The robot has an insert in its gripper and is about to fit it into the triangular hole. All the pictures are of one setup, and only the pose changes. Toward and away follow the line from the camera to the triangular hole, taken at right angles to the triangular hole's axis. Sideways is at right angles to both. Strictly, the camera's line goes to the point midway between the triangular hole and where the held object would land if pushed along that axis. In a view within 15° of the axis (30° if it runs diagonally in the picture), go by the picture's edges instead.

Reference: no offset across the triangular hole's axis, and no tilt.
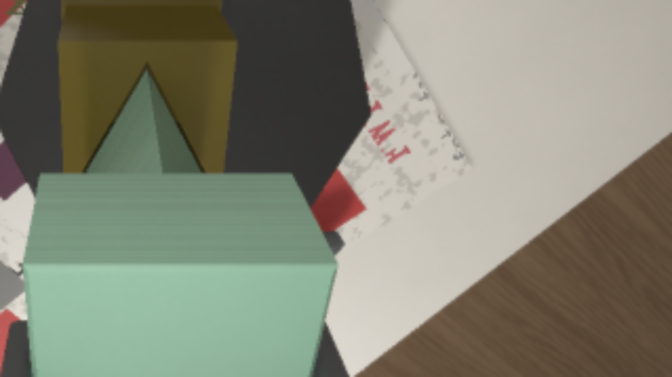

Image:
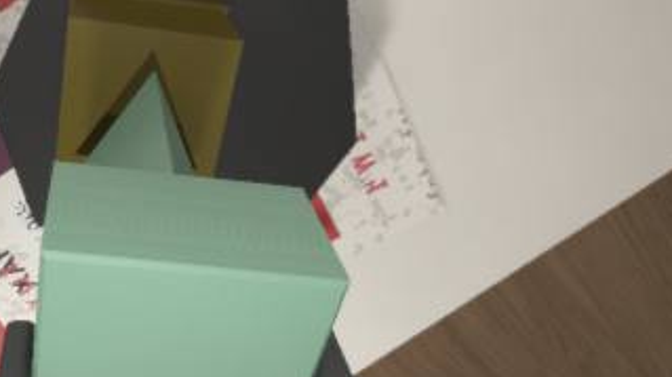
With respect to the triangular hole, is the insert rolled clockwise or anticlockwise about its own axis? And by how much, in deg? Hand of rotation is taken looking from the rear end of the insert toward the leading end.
Anticlockwise, 1°
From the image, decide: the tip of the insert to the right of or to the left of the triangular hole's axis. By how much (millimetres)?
Right, 1 mm
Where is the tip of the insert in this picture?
[144, 138]

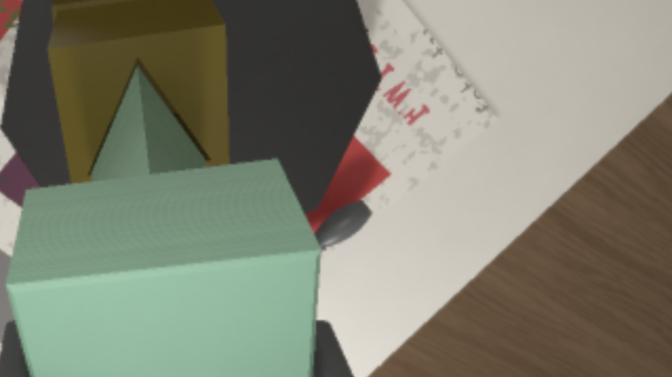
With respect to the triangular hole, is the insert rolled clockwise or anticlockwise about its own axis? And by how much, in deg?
0°
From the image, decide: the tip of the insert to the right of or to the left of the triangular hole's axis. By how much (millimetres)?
0 mm
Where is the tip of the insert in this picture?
[144, 134]

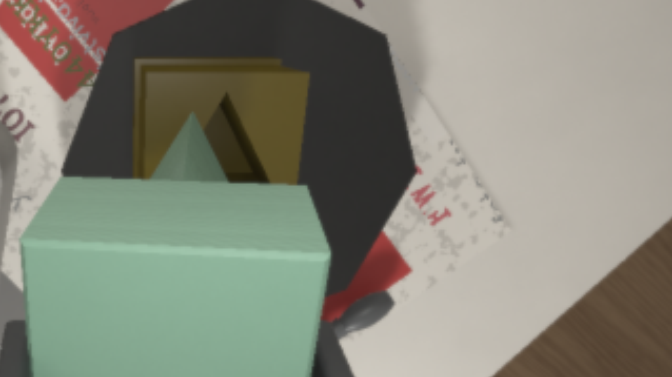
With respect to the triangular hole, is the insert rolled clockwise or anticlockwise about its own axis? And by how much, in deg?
0°
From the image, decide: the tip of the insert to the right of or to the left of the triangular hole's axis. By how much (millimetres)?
Left, 13 mm
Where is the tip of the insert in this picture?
[189, 178]

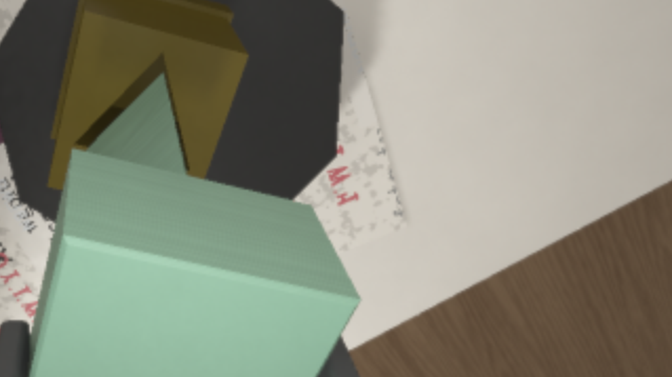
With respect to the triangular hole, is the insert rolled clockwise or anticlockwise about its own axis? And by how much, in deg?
0°
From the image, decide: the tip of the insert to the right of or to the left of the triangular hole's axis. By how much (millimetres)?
0 mm
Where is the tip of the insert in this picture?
[143, 138]

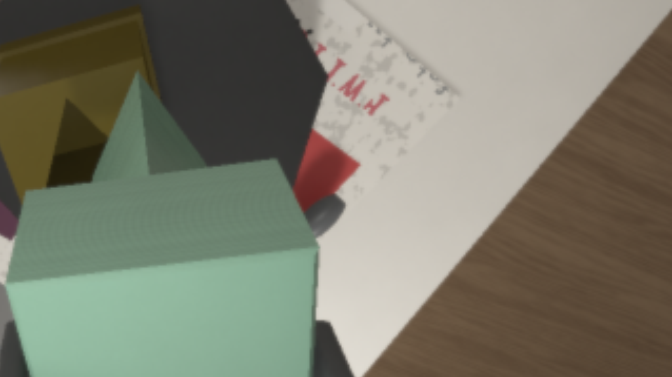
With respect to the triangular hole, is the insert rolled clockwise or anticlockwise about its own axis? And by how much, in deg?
Clockwise, 7°
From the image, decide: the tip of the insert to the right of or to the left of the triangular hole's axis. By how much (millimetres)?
Right, 20 mm
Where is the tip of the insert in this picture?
[145, 138]

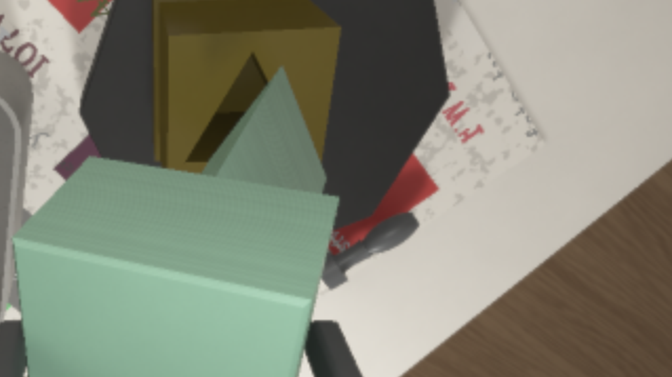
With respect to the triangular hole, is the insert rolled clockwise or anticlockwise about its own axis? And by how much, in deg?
Clockwise, 3°
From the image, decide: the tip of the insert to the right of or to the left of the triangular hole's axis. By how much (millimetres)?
Right, 5 mm
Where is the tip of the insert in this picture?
[271, 136]

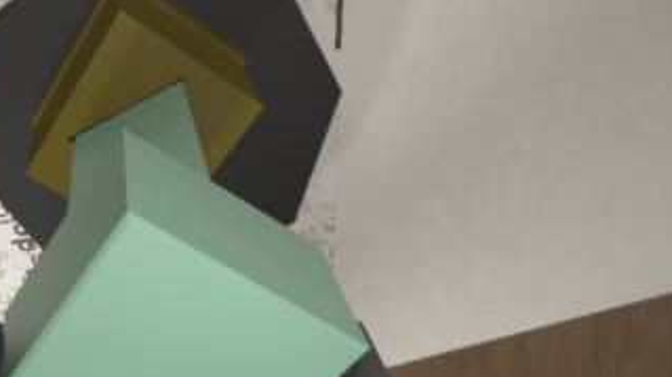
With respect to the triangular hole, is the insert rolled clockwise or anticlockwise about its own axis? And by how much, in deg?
0°
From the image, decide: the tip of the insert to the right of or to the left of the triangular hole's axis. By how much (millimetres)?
Right, 1 mm
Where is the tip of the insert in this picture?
[142, 138]
